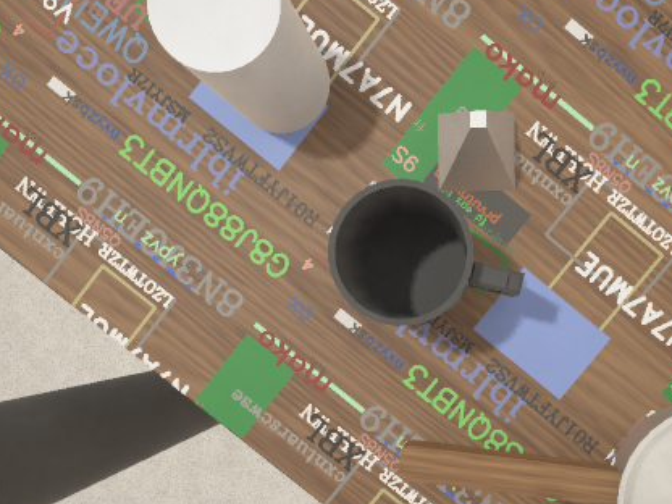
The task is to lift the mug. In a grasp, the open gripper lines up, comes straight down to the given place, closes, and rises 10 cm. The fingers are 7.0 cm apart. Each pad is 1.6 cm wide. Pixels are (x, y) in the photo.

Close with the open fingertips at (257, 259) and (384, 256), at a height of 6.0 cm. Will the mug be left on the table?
No
